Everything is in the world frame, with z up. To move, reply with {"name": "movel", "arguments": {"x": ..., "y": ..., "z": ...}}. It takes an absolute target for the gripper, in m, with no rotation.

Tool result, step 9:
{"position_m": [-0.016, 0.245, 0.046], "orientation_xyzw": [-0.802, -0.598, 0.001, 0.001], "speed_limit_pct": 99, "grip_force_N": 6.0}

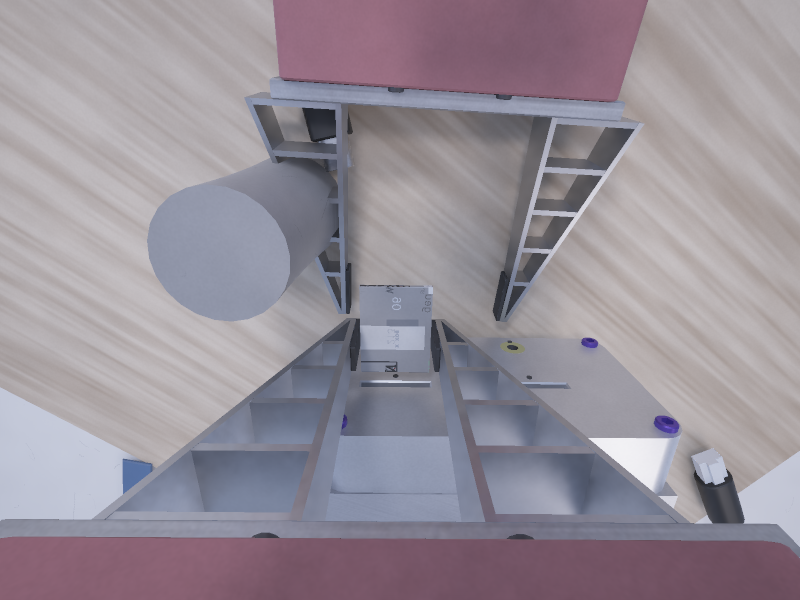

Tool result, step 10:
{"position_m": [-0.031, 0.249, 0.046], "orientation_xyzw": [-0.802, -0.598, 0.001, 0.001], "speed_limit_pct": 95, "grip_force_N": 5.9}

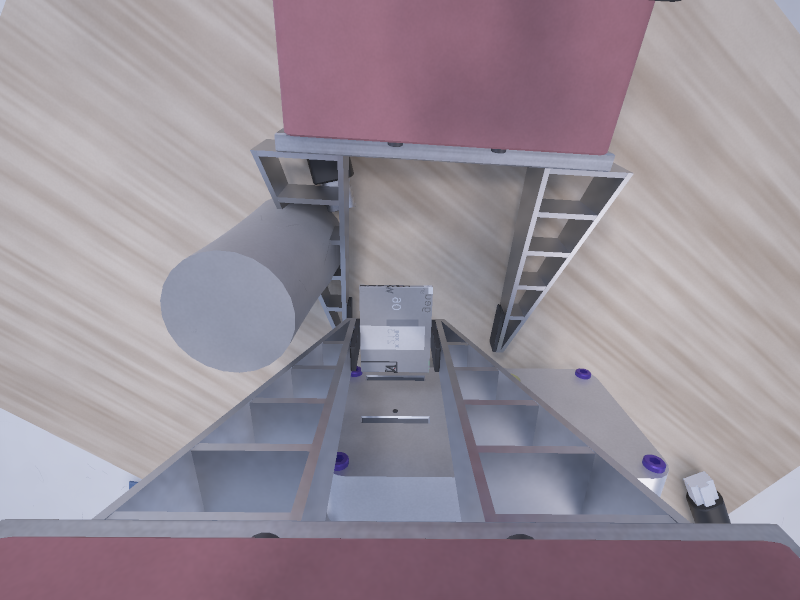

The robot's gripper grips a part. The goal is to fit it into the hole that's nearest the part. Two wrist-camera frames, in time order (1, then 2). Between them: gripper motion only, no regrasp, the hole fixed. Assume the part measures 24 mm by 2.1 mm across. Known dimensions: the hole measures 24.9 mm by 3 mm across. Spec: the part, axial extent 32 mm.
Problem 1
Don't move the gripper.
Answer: {"name": "movel", "arguments": {"x": -0.031, "y": 0.249, "z": 0.046}}
